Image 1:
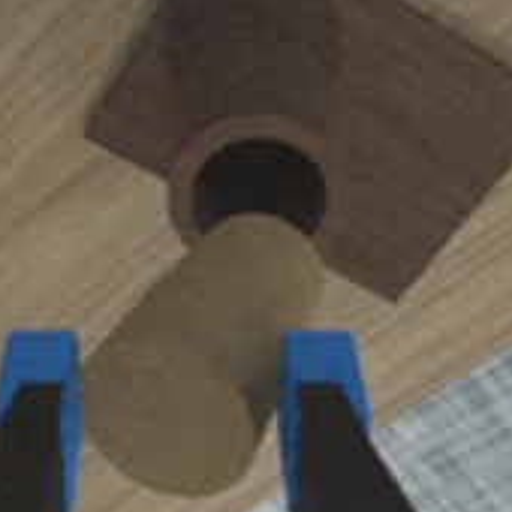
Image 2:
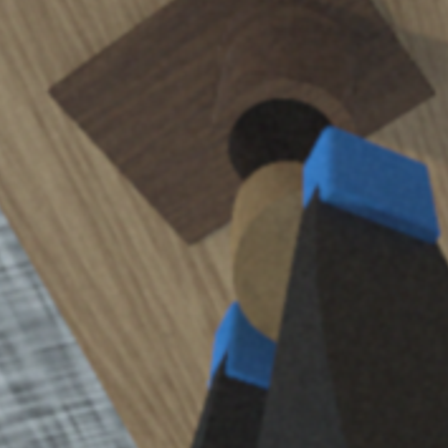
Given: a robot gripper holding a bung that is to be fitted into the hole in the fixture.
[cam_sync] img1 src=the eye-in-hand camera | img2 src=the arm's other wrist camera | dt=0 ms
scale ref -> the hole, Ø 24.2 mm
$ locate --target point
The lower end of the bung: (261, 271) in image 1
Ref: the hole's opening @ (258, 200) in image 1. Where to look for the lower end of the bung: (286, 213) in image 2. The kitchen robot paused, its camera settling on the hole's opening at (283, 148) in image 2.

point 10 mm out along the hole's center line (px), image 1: (259, 228)
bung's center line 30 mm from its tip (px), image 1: (189, 379)
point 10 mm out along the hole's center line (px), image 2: (282, 170)
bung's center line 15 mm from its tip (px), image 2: (296, 232)
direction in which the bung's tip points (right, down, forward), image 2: [-0.14, -0.19, 0.97]
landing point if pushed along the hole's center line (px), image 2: (288, 151)
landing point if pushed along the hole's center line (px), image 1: (259, 193)

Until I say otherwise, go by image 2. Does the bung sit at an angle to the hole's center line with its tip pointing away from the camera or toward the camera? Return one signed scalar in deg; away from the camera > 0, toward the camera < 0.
18.5

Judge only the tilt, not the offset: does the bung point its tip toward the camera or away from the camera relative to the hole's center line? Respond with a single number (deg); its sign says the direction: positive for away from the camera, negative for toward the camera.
18.5

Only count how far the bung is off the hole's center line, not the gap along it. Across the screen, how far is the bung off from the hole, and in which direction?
1 mm to the right

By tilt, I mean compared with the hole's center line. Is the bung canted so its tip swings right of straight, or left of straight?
Left

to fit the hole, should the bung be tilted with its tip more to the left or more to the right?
right

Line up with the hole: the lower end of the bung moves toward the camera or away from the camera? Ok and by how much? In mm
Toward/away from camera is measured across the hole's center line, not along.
toward, 1 mm
